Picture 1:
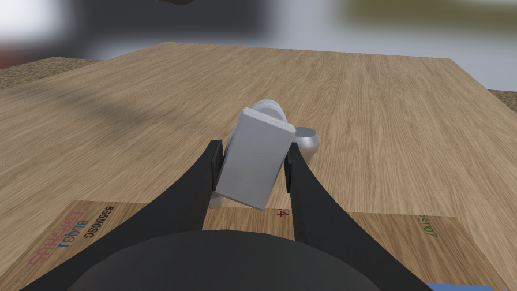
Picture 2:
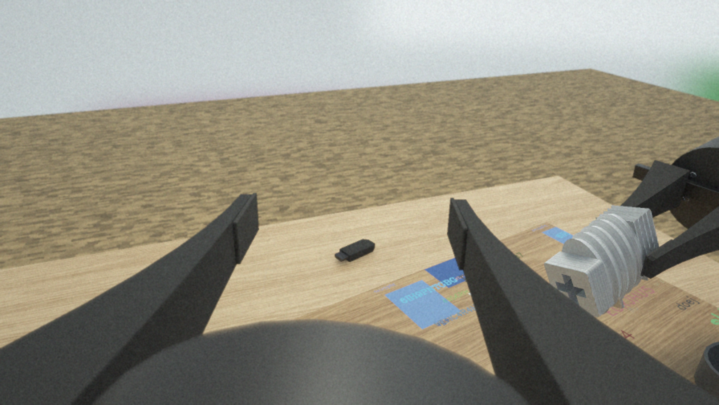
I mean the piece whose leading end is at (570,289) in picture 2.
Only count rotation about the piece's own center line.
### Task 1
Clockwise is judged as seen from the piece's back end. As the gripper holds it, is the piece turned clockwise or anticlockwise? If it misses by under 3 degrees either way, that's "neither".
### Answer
clockwise

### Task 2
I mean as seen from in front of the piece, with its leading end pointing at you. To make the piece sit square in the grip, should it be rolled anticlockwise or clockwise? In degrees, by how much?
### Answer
19.8 degrees clockwise

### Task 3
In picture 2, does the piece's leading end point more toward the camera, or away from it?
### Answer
toward

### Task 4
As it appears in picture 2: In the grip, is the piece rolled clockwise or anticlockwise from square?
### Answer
anticlockwise
